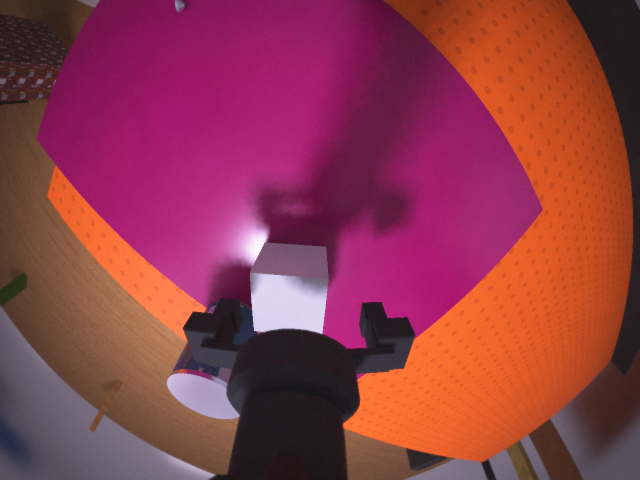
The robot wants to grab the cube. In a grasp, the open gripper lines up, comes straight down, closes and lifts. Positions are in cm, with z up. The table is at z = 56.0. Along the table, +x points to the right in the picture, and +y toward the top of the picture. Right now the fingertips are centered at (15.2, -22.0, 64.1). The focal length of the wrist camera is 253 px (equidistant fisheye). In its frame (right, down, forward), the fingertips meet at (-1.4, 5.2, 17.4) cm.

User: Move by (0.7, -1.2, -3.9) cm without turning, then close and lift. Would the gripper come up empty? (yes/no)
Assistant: yes

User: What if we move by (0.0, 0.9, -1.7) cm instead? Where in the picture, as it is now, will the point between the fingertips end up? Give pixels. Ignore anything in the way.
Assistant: (300, 290)

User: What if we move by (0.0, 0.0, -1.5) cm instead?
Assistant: (301, 300)

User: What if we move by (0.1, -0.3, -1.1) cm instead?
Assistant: (302, 308)

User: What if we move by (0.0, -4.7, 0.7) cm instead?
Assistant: (302, 363)

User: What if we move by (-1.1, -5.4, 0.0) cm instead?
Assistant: (289, 361)

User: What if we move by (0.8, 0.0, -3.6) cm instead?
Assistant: (311, 286)

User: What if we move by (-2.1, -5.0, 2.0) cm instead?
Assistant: (274, 377)

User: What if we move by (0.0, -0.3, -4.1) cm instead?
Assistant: (302, 286)
